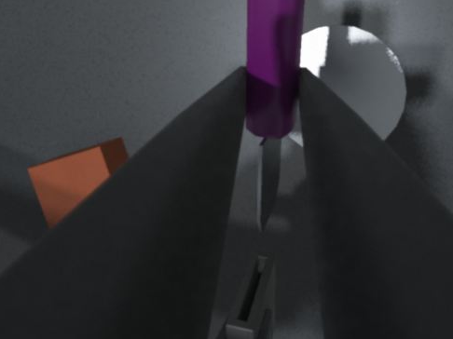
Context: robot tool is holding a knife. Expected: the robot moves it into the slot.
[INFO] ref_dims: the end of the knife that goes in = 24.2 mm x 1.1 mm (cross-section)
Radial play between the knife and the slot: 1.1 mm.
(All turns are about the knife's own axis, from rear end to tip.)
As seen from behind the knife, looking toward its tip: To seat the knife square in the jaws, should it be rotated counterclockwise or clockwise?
counterclockwise

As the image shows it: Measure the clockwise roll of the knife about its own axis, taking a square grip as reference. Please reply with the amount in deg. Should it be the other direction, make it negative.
14

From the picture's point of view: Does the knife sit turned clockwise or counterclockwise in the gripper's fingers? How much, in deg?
14 degrees clockwise

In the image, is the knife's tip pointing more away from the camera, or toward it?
away

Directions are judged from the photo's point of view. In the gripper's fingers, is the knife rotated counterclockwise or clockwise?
clockwise
